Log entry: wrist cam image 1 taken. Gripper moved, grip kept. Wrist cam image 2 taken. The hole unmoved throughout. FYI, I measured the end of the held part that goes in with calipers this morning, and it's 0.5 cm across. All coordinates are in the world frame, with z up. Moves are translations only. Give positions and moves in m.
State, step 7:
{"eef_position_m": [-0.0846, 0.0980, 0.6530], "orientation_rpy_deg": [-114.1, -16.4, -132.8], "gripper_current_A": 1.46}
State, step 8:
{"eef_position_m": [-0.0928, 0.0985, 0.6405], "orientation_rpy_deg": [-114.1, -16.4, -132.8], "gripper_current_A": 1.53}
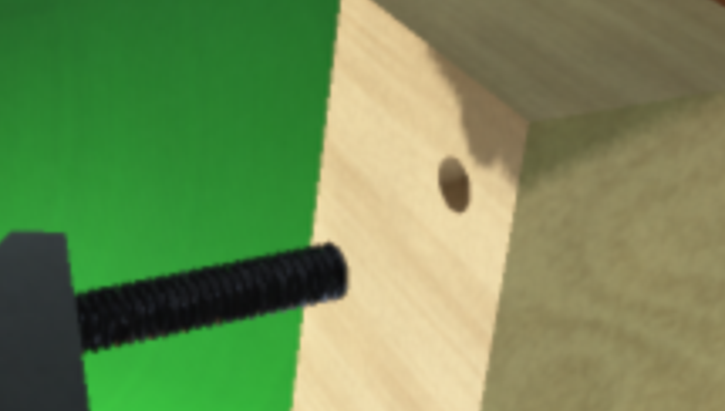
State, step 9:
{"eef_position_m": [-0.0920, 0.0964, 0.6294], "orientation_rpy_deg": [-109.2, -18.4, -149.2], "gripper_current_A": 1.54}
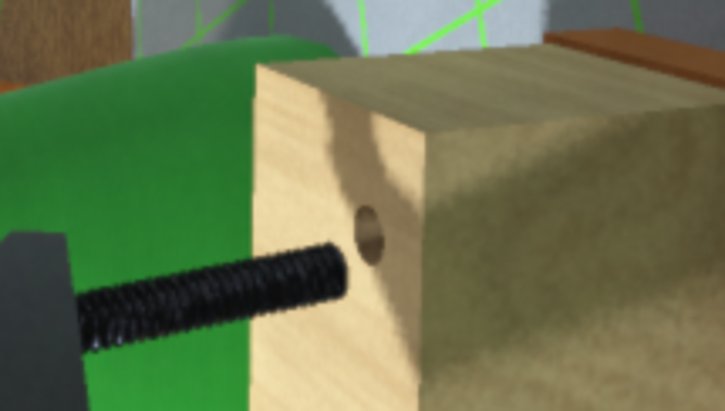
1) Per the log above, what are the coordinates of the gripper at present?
[-0.0920, 0.0964, 0.6294]
